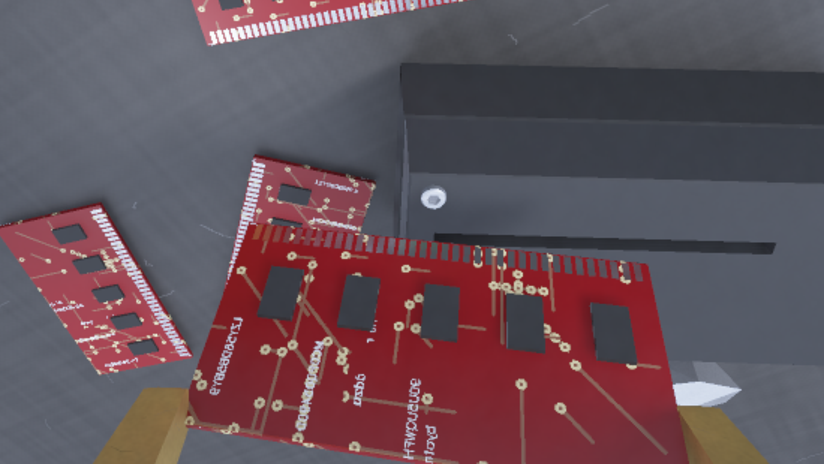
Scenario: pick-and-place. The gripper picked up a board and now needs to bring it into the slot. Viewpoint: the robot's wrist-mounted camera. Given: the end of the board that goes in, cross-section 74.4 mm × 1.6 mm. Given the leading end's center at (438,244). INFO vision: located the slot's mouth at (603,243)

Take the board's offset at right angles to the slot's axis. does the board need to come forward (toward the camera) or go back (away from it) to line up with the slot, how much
back, 29.1 mm
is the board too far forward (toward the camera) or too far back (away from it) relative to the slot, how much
too far forward, 29.1 mm
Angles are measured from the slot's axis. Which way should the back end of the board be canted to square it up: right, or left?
It should be canted right.
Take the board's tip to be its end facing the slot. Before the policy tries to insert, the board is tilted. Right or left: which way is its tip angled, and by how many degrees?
Right, 10.4 degrees
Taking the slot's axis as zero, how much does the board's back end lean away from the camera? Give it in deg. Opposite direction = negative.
7.3
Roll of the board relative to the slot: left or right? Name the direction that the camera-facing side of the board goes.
left
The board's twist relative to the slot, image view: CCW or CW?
CCW
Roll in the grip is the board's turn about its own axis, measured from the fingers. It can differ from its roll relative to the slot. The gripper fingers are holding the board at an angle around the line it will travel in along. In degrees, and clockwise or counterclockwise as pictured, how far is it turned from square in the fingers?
3.0 degrees, counterclockwise
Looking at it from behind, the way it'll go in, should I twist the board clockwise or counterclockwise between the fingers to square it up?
clockwise
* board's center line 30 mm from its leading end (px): (426,404)
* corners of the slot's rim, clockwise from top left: (434,233), (776,242), (772,254), (433,244)
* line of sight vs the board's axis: 53.1°
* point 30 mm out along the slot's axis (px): (650,358)
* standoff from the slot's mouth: 20.0 mm
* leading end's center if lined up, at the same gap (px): (632,315)
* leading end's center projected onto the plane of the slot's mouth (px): (431,178)
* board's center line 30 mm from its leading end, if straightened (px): (454,387)
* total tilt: 12.7°
